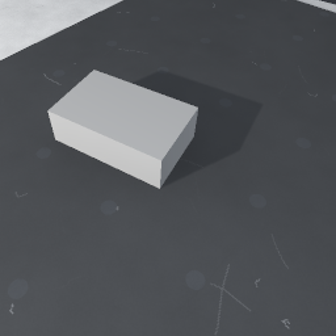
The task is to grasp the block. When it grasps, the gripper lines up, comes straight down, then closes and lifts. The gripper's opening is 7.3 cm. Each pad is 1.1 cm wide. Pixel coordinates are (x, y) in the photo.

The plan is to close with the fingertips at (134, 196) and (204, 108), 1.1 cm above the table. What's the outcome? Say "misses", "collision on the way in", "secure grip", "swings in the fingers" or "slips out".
secure grip
